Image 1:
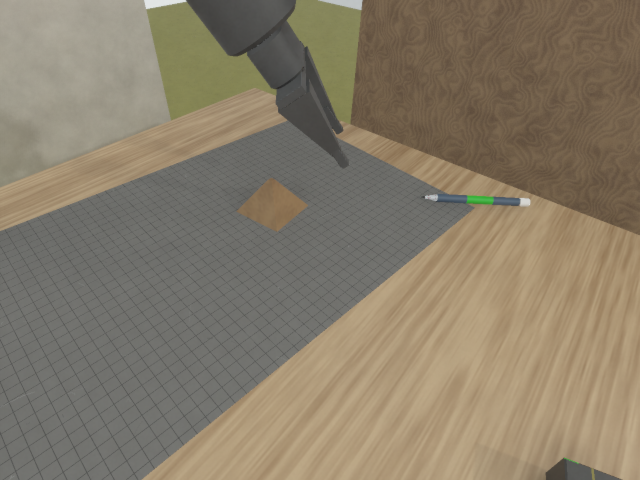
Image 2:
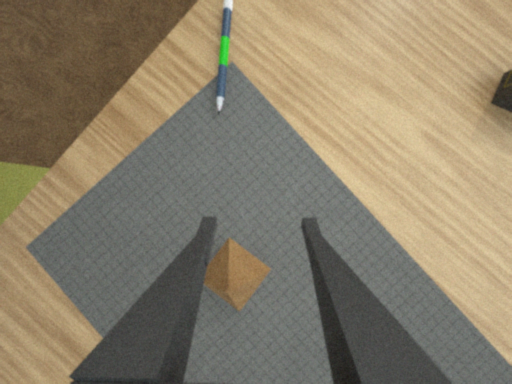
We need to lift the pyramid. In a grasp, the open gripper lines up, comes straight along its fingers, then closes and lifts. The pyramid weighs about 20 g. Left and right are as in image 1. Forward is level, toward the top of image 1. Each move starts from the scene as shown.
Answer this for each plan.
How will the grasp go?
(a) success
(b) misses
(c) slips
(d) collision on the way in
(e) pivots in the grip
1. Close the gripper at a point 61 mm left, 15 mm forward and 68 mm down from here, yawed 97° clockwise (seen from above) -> c
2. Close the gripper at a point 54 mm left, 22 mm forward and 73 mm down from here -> d
